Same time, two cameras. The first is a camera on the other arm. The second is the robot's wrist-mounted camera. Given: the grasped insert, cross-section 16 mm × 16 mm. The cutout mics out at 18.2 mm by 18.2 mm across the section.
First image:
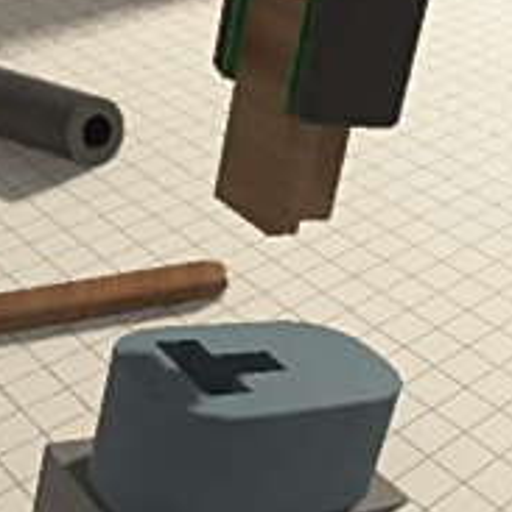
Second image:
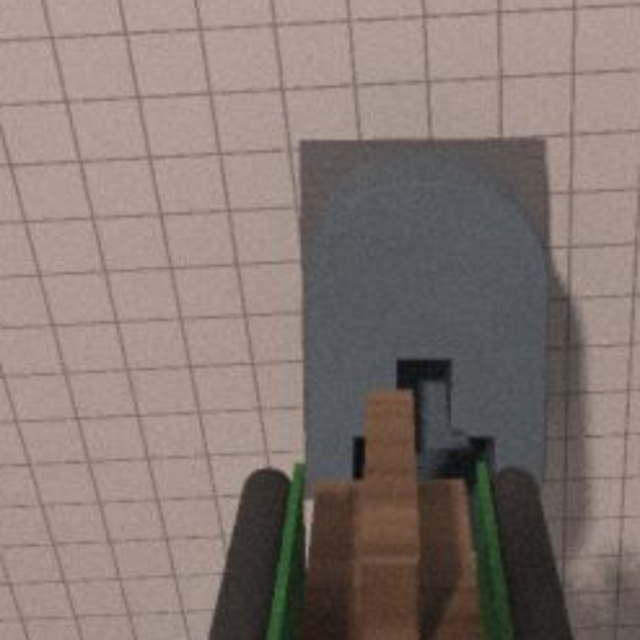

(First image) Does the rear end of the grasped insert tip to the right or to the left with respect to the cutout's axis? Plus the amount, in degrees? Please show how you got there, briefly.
Leading end at (281, 216)
10 mm back along its center line: (294, 158)
If it were straight, that would be at (296, 158)
The difference has a component of 2.7 px to the left
At about 6.48 px/mm, that's 2.7 / 6.48 = 0.4 mm
Its rear end leans asin(0.4 / 10) = 2° that way, so its leading end points to the right
=> Left, 2 degrees
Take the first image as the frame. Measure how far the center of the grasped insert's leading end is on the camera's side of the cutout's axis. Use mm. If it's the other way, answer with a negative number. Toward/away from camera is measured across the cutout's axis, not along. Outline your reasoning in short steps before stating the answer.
The first image: leading end at (281, 216), cutout at (230, 364)
The second image: leading end at (390, 458), cutout at (423, 427)
Let g be the gap along the axis, d the offset away from the first image's camera, and s the offset to the right in the first image
s ≈ 2.1 mm
In the first image it looks 25.3 mm out along the axis: 0.9 g + 0.44 d = 25.3
In the second image it looks 3.0 mm out along the axis: 0.36 g - 0.62 d - 0.69 s = 3.0
Solving: g = 24.6 mm, d = 7.1 mm
=> -7.1
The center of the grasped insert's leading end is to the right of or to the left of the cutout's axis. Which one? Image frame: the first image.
Right
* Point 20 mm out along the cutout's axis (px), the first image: (258, 253)
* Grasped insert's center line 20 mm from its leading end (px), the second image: (390, 550)
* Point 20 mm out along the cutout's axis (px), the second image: (429, 491)
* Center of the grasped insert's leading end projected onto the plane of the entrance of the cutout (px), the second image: (388, 382)
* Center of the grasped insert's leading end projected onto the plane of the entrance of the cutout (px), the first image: (247, 349)
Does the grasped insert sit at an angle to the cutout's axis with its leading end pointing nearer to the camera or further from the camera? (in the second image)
Nearer
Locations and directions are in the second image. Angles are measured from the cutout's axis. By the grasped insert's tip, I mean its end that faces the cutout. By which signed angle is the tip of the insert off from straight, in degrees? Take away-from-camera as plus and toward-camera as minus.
-3°
